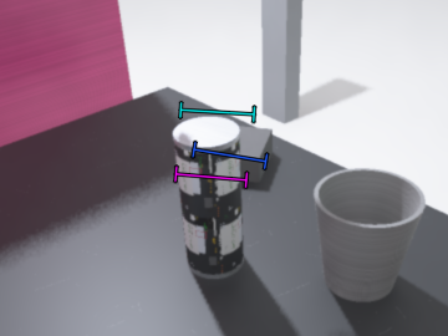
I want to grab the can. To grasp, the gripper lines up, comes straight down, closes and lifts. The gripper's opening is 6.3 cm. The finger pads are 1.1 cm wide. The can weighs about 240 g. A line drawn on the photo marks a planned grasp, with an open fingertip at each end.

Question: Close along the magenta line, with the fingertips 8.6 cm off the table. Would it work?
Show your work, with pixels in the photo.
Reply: Open fingertips: (175, 174) and (246, 180)
Way in: clear.
The fingers overlap it by 4.8 cm from their tips.
Width at the pads: 5.1 cm
Once gripped, the pads press on it about 10° from head-on.
Weight: about 240 g
Center of mass: (211, 200), 1.0 cm horizontally from the middle of where it's gripped
The pads can hold that.
Answer: Yes
